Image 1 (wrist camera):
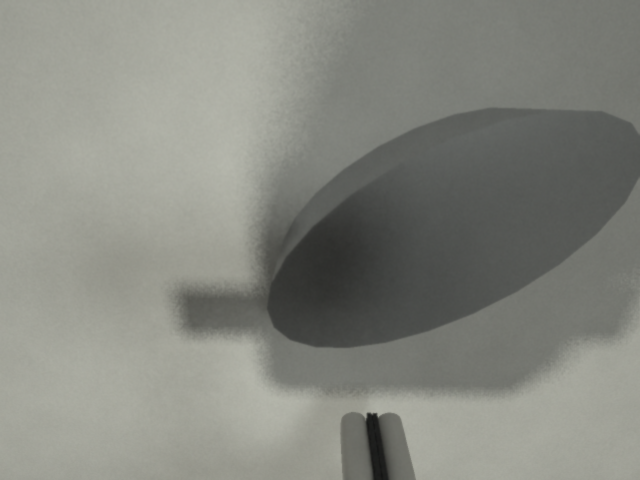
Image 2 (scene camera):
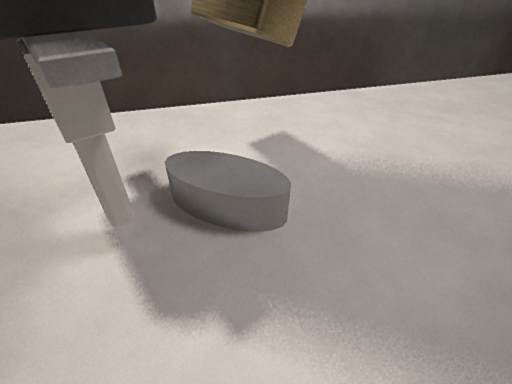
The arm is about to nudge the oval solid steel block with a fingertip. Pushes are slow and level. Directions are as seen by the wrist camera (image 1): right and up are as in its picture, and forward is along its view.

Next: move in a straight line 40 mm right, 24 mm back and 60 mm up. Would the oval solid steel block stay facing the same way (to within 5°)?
No

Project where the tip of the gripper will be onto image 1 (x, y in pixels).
(568, 215)

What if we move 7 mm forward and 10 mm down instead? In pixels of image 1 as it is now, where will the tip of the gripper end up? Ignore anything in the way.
(367, 448)

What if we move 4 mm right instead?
(384, 427)

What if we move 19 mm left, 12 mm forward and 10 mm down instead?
(307, 438)
